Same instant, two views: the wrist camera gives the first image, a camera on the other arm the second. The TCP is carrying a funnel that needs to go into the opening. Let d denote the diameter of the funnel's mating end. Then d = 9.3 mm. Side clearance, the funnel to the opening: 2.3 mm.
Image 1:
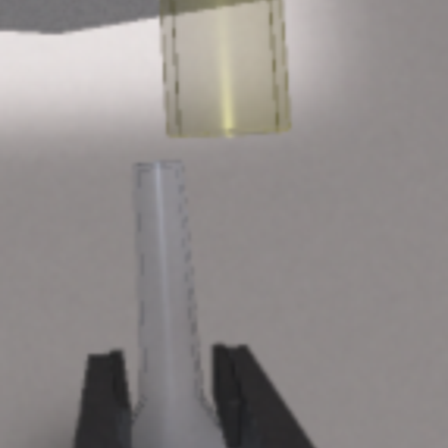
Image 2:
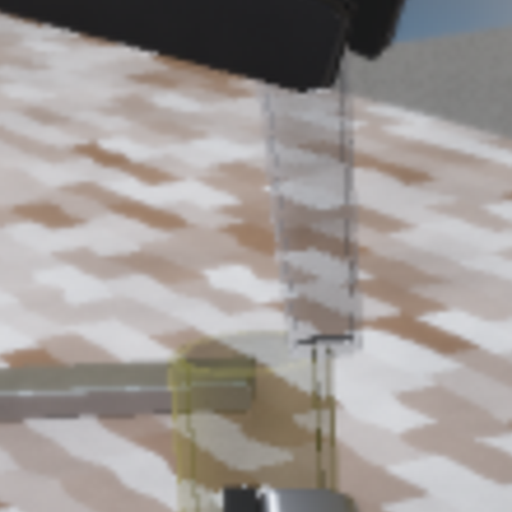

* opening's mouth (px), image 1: (228, 134)
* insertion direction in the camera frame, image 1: [-0.05, -1.00, 0.05]
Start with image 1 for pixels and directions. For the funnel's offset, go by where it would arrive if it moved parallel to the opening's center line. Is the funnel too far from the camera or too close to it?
Too far from the camera, by 10.4 mm.
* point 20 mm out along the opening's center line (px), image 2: (238, 165)
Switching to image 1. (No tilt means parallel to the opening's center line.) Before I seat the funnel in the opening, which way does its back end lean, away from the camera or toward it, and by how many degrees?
Toward the camera, by 2 degrees.
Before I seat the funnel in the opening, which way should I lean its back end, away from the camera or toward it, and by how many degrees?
Away from the camera, by 2 degrees.
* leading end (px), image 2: (325, 349)
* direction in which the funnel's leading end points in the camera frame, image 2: [0.10, 0.94, 0.33]
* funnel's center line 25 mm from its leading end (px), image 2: (305, 101)
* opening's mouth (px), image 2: (249, 351)
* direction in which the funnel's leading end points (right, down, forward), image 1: [-0.06, -0.99, 0.09]
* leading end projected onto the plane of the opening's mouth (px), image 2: (327, 381)
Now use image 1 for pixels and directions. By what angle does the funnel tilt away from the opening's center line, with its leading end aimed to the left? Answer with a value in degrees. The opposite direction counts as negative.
+1
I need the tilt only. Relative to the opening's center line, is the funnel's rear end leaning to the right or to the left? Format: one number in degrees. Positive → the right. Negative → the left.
+1
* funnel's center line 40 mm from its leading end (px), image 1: (173, 433)
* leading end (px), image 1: (157, 163)
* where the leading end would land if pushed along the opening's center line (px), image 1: (156, 140)
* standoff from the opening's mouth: 0.33 cm
